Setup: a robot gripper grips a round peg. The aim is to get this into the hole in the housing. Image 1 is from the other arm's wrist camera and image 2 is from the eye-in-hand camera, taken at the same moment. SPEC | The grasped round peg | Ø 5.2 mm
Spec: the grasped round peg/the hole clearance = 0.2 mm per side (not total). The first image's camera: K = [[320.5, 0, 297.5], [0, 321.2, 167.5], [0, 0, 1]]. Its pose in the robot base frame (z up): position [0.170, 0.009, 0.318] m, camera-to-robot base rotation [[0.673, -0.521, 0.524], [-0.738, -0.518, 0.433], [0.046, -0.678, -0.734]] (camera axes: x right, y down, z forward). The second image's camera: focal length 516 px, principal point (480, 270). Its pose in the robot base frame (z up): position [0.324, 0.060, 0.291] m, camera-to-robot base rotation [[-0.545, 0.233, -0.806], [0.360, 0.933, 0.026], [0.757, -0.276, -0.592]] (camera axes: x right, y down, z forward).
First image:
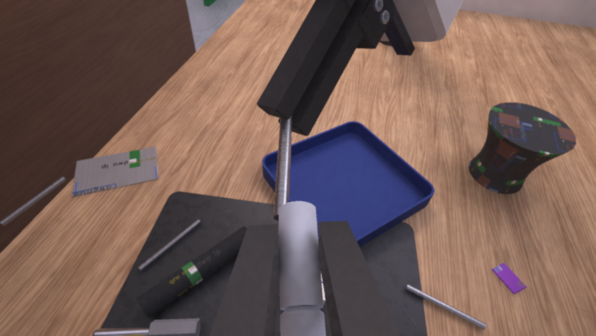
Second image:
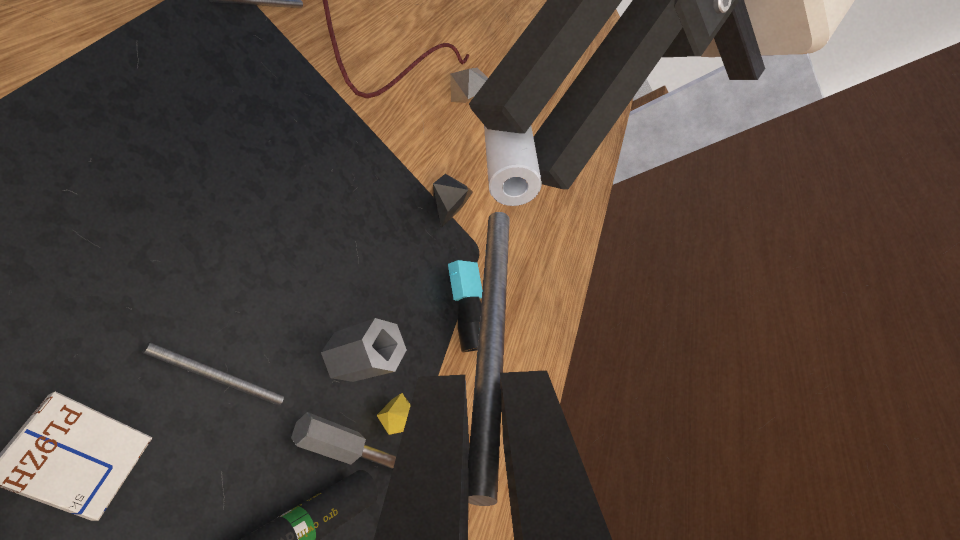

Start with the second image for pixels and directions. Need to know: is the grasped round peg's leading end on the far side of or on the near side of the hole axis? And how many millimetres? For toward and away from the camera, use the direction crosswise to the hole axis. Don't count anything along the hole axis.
9.3 mm to the far side
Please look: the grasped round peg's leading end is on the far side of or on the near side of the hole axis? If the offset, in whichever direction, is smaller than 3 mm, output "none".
Far side
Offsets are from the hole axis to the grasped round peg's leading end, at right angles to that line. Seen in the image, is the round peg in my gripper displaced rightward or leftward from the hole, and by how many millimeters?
Leftward, 4.7 mm
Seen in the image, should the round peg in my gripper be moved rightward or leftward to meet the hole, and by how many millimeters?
Rightward, 4.7 mm
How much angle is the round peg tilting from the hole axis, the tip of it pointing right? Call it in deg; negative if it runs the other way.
6.0
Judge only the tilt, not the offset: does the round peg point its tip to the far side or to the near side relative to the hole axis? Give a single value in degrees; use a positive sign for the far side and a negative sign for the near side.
0.8
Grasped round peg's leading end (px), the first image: (280, 217)
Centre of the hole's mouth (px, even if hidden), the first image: (297, 208)
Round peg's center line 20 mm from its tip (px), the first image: (283, 171)
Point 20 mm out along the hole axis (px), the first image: (294, 157)
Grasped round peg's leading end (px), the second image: (498, 219)
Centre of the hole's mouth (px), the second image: (515, 187)
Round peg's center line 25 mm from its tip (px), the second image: (493, 300)
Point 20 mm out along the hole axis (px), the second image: (523, 250)
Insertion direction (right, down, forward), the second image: [-0.04, -0.75, 0.66]
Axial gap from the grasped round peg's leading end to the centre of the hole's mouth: 0.4 mm
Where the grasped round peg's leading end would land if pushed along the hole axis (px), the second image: (498, 218)
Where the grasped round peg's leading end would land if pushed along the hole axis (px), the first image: (280, 219)
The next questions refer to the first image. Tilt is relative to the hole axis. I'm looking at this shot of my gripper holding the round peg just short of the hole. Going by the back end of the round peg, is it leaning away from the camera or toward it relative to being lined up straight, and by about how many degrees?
Away from the camera, 4.8°
